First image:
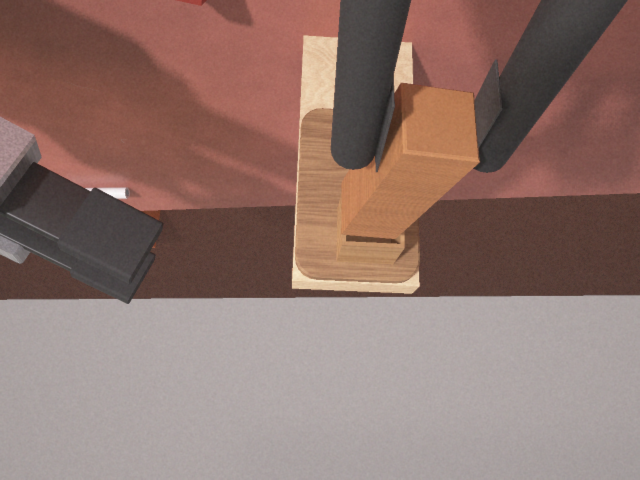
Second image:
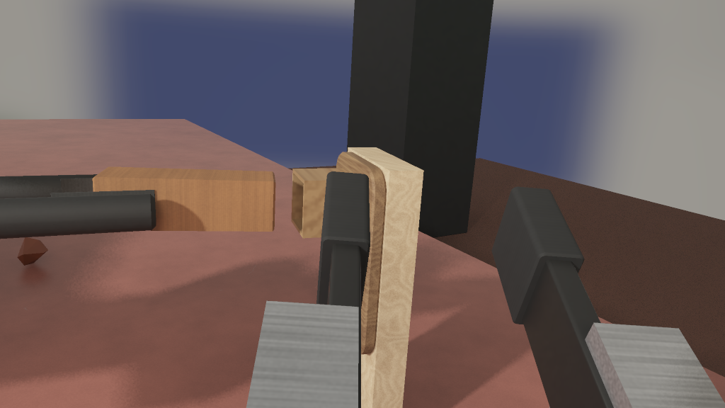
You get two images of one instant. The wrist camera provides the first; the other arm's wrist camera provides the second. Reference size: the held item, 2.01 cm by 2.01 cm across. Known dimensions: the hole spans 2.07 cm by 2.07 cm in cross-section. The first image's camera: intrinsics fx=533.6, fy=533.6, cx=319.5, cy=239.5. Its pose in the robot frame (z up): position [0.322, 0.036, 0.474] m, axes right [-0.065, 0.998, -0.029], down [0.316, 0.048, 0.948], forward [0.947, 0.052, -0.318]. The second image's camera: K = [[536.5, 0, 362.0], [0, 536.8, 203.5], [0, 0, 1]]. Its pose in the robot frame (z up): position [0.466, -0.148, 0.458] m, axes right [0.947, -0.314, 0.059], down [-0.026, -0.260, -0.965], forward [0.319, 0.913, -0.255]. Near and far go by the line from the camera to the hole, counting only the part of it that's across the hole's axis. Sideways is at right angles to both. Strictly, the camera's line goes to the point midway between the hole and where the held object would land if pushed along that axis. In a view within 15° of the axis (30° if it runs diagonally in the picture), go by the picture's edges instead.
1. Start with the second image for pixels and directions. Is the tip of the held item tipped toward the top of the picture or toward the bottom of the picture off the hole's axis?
Down
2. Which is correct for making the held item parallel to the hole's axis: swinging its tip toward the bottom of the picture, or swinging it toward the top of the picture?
Up
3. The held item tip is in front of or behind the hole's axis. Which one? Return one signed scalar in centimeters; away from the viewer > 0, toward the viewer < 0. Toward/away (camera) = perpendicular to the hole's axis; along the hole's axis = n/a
-0.4
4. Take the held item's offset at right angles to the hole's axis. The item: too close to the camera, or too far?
Too close
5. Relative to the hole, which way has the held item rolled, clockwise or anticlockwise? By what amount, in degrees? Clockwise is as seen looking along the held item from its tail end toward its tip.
Anticlockwise, 1 degree
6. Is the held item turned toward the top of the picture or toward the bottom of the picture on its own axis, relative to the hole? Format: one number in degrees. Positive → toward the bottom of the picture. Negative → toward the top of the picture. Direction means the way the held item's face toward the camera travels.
-1
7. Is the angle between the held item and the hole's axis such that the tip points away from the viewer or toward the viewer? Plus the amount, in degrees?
Toward, 7 degrees
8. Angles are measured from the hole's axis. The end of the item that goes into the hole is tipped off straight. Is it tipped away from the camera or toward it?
toward
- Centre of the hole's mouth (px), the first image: (373, 217)
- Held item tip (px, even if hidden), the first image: (367, 211)
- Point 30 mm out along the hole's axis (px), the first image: (387, 184)
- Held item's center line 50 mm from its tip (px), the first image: (418, 148)
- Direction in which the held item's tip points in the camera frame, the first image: [-0.20, 0.30, 0.93]
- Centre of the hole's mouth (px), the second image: (297, 202)
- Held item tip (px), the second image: (274, 200)
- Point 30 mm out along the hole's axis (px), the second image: (223, 204)
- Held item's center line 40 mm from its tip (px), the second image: (170, 198)
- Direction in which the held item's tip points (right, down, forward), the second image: [0.98, 0.02, 0.20]
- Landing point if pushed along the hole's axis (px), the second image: (299, 199)
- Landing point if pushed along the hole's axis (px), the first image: (363, 221)
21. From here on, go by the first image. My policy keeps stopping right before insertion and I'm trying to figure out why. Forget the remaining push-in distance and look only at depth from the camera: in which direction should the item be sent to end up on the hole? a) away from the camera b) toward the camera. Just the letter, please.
a
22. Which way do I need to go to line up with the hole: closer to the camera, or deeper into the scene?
Deeper into the scene.
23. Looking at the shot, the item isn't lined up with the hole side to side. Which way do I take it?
Right
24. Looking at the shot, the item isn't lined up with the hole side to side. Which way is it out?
Left
